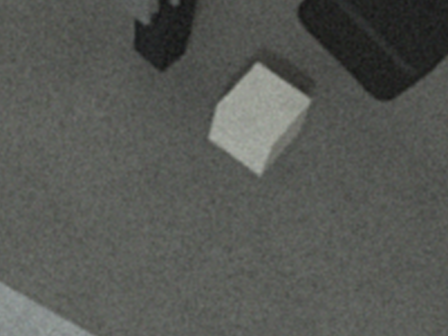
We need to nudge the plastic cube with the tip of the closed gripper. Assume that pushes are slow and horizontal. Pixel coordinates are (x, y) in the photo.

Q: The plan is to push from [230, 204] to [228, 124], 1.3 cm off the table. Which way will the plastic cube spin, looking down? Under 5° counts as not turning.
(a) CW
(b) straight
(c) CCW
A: a
